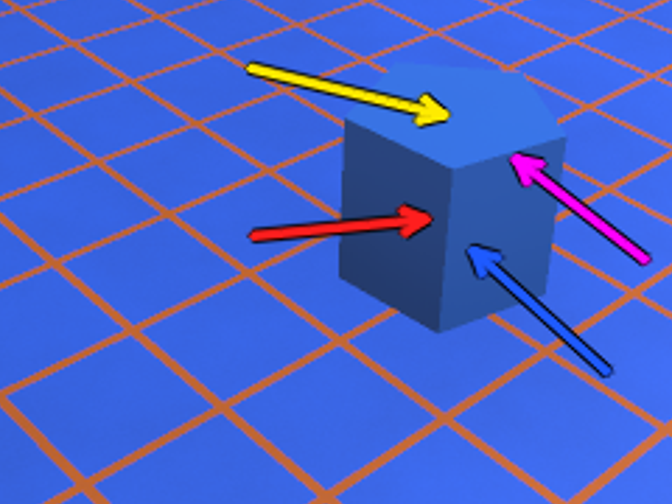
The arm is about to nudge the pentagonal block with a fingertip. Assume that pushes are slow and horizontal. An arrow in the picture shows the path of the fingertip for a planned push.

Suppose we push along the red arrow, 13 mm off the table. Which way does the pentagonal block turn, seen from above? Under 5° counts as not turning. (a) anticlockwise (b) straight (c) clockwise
b
